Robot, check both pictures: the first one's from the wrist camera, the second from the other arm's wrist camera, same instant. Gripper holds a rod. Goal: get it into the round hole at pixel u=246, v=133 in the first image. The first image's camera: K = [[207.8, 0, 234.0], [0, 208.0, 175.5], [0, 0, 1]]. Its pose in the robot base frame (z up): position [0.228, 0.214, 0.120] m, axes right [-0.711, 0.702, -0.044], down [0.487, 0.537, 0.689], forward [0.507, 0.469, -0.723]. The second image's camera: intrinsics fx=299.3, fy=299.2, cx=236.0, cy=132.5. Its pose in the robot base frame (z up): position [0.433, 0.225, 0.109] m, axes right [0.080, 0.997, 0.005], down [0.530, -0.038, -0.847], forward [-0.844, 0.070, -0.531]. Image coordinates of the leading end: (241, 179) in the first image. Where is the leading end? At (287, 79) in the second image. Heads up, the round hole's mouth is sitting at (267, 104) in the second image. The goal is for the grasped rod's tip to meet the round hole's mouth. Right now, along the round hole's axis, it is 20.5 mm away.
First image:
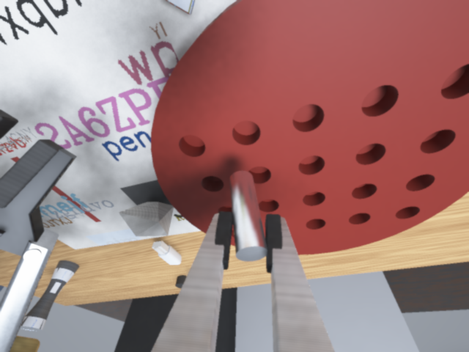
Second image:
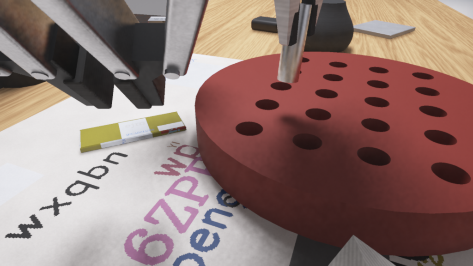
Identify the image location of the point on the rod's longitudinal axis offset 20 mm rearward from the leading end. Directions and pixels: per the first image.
(245, 211)

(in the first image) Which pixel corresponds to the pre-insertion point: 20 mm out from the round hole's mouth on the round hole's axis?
(246, 157)

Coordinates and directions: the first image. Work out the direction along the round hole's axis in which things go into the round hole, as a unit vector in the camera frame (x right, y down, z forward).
[0.04, -0.69, 0.72]

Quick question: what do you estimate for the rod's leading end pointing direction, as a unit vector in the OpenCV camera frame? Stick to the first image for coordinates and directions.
[-0.08, -0.69, 0.72]

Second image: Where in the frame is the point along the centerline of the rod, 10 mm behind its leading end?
(290, 61)

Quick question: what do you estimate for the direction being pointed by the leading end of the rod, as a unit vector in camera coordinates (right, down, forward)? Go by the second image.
[-0.08, 0.89, 0.45]

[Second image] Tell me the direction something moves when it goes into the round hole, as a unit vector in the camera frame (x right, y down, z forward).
[-0.01, 0.85, 0.53]

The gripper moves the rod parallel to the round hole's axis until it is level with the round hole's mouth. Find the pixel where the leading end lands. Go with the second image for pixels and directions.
(284, 112)

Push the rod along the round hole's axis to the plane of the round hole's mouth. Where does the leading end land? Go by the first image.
(241, 154)

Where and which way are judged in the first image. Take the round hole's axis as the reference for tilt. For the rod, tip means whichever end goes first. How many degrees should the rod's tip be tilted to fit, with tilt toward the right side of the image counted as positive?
7°

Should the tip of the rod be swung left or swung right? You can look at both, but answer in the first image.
It should be swung right.

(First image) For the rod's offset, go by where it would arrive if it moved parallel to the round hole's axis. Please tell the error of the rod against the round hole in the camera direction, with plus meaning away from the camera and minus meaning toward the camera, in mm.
+14 mm

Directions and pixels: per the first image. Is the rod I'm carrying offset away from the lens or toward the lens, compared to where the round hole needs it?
It's offset away from the lens.
